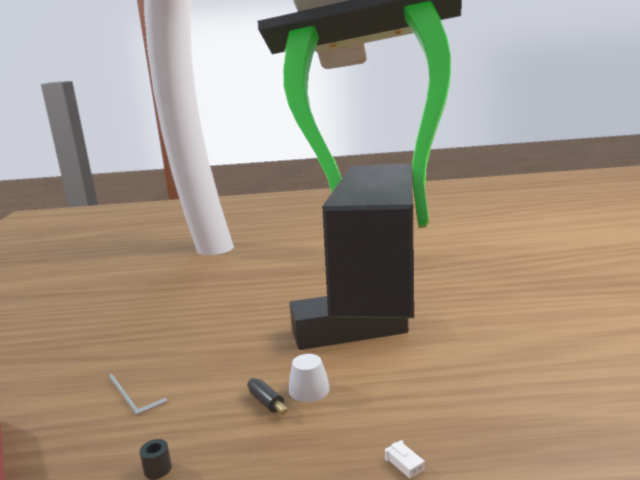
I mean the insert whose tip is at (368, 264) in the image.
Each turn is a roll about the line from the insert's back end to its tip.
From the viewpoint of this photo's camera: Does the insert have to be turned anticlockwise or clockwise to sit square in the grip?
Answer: Anticlockwise
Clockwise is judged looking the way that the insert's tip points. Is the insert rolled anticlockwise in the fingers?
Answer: Yes
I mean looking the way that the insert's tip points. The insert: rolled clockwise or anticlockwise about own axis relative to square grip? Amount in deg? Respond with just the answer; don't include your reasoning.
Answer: 7.2 degrees anticlockwise
